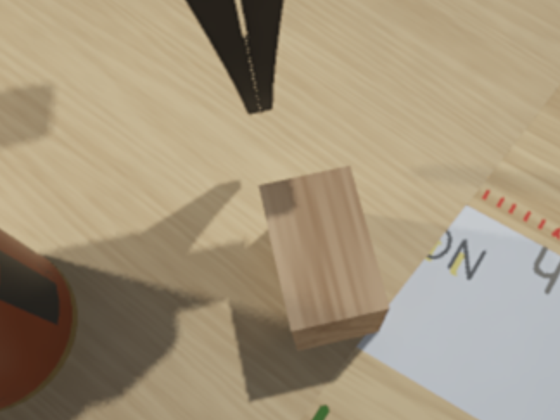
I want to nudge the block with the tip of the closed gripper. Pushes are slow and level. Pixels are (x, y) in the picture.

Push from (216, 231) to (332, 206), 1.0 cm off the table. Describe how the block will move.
It slides, and turns clockwise by about 45° (seen from above).
